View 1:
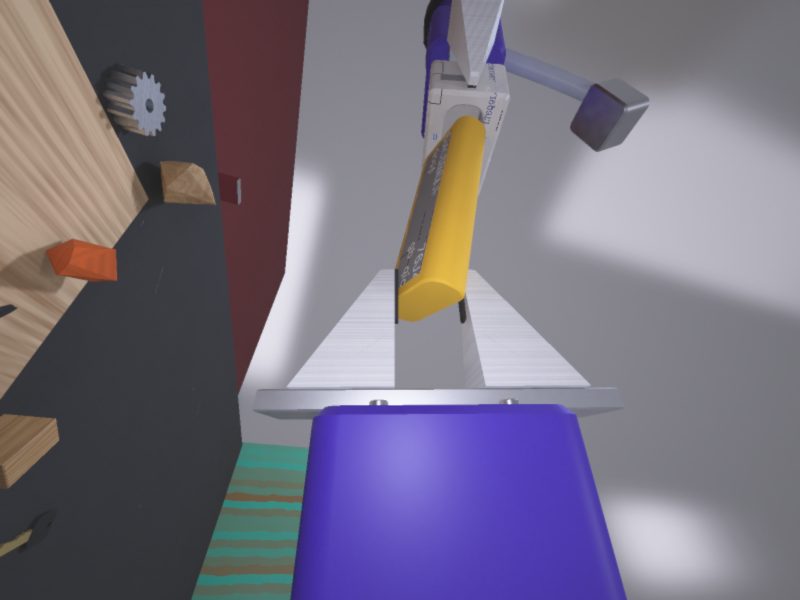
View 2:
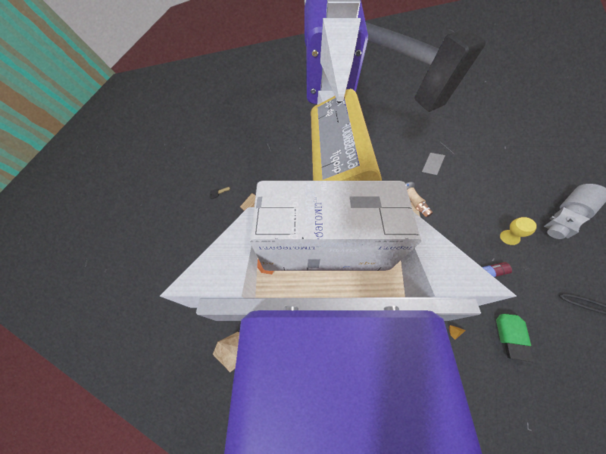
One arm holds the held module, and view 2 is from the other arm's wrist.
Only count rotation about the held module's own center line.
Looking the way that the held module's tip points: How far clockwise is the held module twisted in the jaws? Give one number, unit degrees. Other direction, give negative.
28.5

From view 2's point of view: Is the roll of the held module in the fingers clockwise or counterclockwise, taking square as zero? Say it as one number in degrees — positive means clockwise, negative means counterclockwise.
-28.5

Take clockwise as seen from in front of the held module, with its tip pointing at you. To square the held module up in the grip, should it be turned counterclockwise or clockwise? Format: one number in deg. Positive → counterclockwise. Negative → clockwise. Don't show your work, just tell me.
-28.5

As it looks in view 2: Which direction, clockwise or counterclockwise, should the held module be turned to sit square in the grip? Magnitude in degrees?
28.5° clockwise
